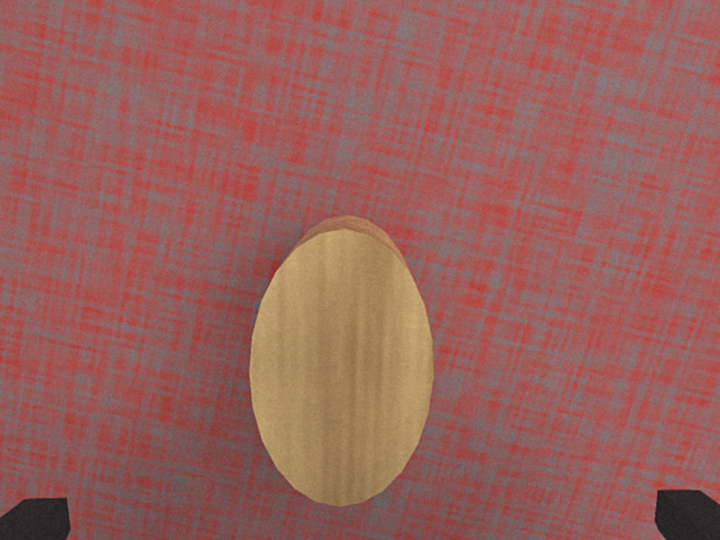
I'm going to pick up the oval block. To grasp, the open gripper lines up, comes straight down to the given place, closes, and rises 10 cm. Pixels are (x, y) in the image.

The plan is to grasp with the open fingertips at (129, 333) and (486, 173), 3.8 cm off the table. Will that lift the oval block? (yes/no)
no
